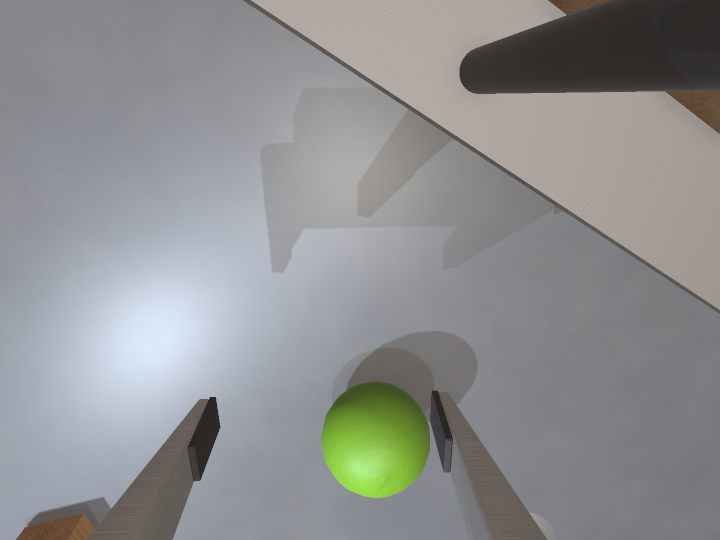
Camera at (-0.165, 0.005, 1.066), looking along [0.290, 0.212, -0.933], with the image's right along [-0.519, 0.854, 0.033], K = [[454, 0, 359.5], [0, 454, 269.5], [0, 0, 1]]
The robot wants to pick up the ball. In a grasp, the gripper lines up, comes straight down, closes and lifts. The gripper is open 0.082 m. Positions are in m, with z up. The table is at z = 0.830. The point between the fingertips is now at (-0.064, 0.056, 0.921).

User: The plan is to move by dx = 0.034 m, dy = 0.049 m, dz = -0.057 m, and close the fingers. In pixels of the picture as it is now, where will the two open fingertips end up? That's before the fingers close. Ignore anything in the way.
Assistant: (302, 424) and (450, 419)

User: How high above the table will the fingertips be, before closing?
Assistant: 0.033 m

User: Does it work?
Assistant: Yes.
